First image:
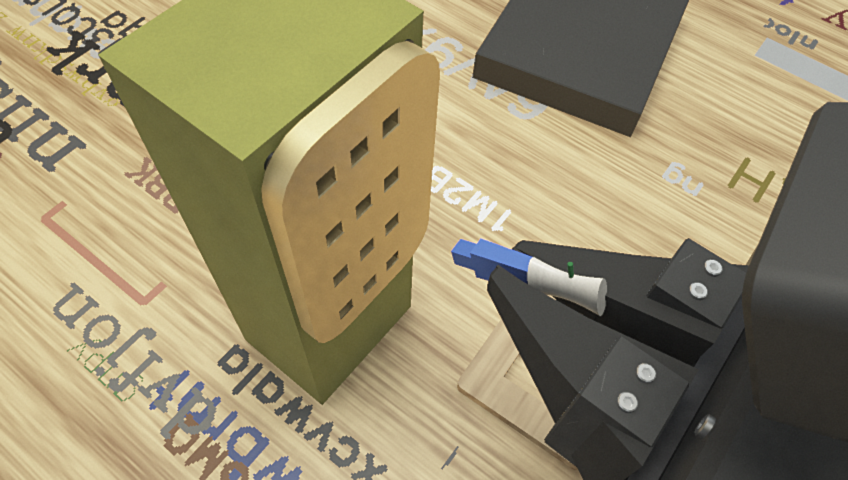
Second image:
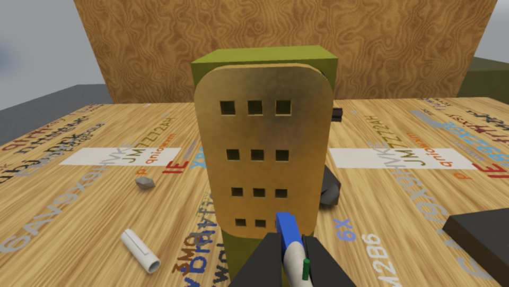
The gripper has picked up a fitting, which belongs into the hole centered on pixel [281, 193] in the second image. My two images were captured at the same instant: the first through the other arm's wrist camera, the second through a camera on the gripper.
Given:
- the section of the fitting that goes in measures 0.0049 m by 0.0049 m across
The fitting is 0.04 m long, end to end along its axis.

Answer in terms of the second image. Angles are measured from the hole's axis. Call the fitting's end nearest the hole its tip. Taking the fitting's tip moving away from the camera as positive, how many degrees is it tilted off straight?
20°
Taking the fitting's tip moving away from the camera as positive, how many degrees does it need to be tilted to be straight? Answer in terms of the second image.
-20°
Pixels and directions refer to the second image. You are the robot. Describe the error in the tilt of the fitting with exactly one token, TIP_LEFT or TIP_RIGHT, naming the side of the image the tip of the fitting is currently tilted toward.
TIP_LEFT
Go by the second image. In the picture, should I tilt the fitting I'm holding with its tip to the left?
No
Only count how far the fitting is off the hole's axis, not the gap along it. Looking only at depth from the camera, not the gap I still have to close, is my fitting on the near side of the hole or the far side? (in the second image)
It's on the near side.
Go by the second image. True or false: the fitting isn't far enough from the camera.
True
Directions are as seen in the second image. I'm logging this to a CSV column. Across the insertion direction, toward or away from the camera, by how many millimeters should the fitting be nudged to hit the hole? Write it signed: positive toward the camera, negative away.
-9
